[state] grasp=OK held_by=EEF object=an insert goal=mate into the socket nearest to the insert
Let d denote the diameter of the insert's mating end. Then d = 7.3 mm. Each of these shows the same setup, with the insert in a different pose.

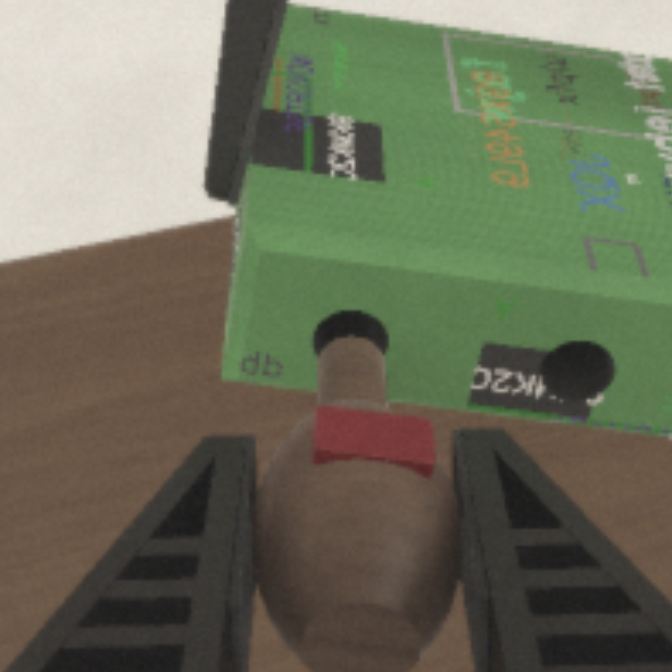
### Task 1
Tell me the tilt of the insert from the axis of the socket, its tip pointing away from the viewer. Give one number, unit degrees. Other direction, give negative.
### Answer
0.0
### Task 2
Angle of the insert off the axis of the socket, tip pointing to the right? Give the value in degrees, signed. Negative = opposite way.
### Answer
0.0
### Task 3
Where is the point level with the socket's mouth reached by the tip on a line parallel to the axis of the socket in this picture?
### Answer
[350, 341]
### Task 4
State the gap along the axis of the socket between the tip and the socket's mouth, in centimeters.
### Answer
0.38 cm

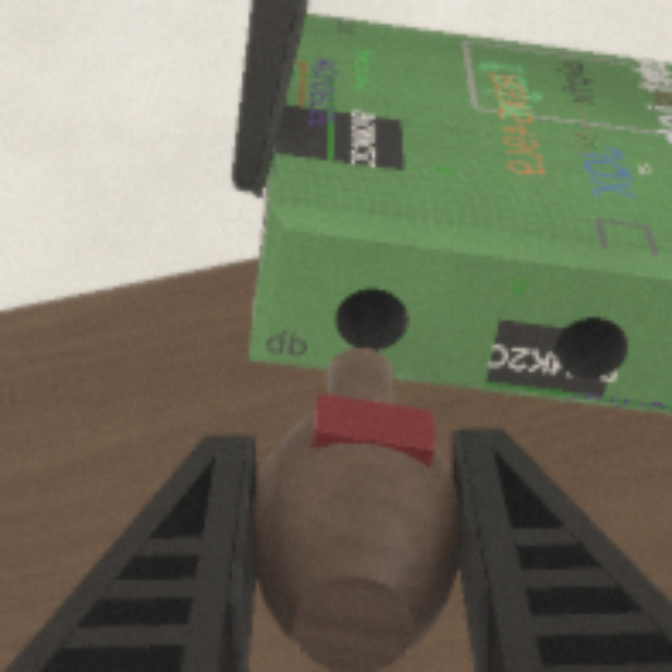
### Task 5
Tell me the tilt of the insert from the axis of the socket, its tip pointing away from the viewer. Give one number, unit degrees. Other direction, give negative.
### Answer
2.9
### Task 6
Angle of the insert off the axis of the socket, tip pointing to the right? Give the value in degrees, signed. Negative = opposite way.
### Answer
1.1
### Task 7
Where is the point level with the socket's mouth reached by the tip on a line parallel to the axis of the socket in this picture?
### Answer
[359, 319]
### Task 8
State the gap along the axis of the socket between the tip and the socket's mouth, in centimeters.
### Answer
1.07 cm
